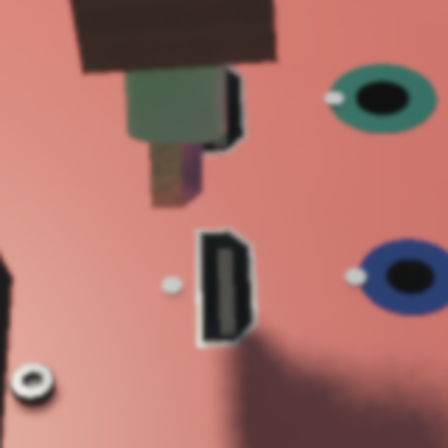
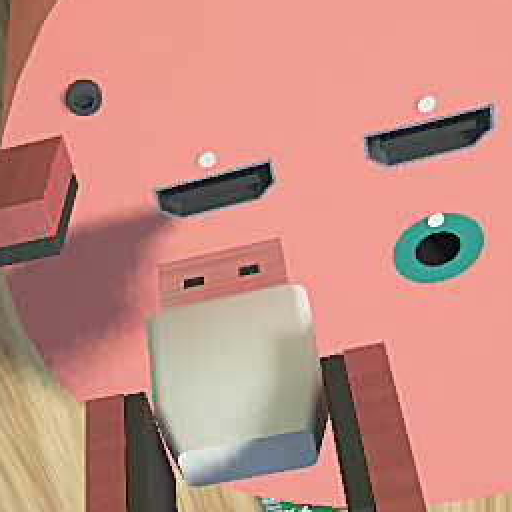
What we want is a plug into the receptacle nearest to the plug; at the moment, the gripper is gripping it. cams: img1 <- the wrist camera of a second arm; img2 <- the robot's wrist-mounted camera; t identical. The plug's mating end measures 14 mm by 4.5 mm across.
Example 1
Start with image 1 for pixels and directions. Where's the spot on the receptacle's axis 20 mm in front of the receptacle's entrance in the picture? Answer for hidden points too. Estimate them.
[216, 134]
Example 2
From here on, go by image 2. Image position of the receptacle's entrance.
[215, 192]
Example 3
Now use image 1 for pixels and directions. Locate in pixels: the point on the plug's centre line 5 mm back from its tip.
[177, 113]
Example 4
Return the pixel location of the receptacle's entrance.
[226, 285]
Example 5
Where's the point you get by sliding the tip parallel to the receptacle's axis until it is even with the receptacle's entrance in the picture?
[190, 286]
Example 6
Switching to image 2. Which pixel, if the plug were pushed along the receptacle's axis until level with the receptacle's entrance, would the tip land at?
[209, 170]
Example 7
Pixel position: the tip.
[221, 263]
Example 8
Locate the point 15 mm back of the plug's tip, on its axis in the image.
[234, 361]
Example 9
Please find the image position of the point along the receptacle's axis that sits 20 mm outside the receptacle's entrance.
[229, 299]
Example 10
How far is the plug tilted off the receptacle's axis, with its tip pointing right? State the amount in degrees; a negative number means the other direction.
-0.4
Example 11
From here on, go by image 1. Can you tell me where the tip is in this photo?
[178, 155]
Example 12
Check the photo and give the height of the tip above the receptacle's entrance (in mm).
18
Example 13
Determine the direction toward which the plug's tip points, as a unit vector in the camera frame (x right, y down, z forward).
[0.04, 0.70, 0.71]
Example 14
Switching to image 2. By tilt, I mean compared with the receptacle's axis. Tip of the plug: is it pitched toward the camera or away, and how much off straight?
Toward, 2.9°
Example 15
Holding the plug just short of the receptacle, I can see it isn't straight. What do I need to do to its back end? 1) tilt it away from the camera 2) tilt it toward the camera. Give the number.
2
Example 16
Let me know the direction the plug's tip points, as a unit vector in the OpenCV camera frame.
[-0.02, -0.80, 0.60]
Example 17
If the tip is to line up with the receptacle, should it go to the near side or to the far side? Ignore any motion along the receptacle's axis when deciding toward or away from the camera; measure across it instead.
far side
